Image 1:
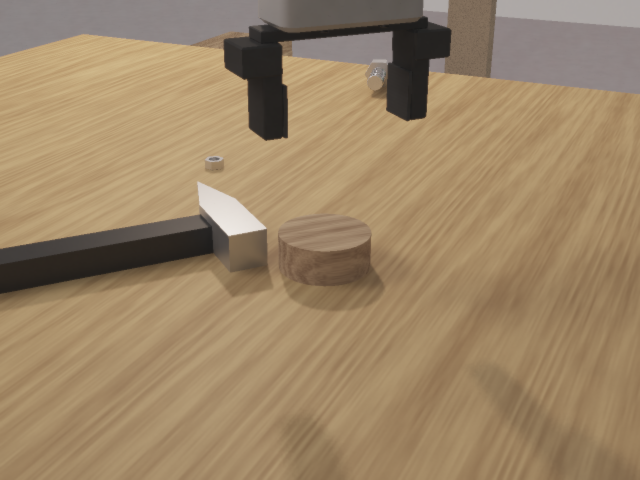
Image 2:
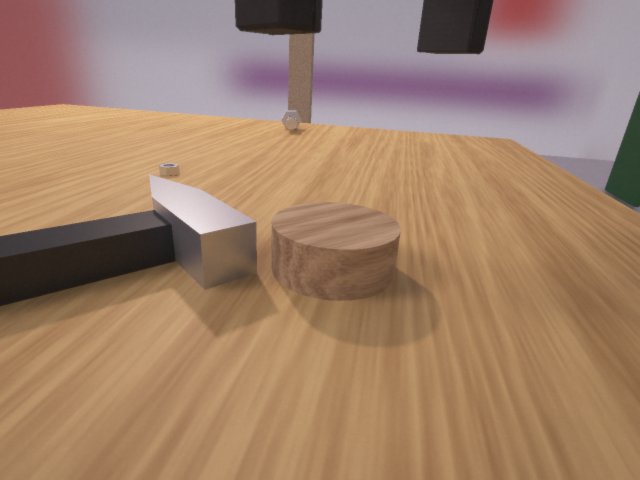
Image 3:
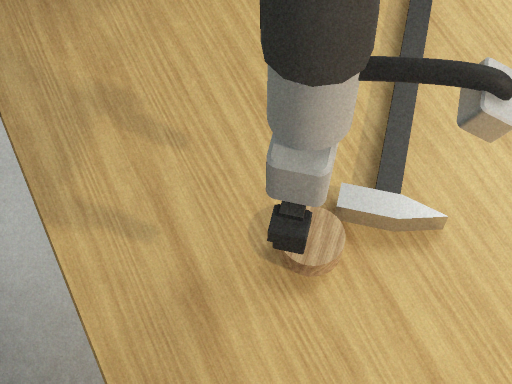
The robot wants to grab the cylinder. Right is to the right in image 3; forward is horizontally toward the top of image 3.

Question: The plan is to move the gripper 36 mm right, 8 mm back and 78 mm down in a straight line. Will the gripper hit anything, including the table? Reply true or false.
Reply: true
